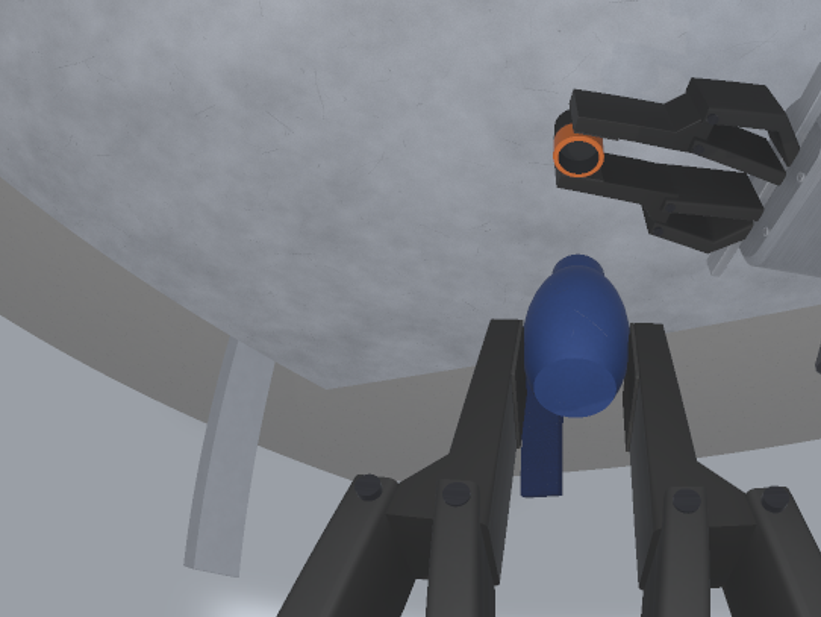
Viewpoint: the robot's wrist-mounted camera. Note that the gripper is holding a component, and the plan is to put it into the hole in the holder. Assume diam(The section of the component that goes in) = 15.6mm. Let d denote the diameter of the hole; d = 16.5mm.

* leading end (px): (578, 275)
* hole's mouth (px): (578, 157)
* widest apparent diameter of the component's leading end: 50 px
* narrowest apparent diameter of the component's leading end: 42 px
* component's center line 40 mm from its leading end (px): (575, 365)
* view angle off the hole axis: 35°
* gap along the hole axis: 71.5 mm
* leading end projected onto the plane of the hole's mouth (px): (576, 141)
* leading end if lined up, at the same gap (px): (580, 293)
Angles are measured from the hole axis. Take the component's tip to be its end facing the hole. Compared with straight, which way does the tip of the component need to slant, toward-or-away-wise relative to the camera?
Toward the camera
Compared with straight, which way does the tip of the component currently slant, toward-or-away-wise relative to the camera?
Away from the camera
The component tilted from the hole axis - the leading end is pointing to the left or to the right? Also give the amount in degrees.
right, 1°
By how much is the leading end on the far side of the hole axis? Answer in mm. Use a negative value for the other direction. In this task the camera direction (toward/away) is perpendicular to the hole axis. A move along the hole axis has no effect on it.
-7.9
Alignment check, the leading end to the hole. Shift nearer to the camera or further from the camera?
further
